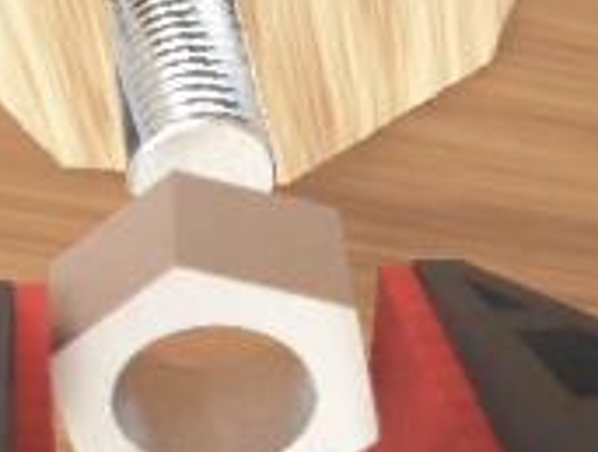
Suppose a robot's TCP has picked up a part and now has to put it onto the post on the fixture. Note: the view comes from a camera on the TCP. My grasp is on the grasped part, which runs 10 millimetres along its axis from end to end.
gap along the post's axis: 16.2 mm
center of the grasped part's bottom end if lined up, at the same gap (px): (229, 323)
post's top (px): (203, 182)
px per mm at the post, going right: 12.9
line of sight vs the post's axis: 38°
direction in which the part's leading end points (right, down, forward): [0.03, -0.66, 0.75]
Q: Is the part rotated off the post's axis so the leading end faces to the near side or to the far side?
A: far side
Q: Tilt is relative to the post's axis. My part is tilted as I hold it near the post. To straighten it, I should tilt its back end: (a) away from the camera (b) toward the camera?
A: a
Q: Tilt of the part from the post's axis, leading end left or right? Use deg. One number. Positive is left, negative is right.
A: -4
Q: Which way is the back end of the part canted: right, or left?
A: It's canted left.
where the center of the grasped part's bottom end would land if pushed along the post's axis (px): (184, 156)
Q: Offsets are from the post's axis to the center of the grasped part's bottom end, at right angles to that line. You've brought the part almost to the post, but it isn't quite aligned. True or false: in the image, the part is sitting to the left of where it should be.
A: True
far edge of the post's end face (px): (213, 237)
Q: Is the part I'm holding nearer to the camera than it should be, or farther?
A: It's nearer than it should be.
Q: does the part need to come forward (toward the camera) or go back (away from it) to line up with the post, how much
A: back, 2.7 mm
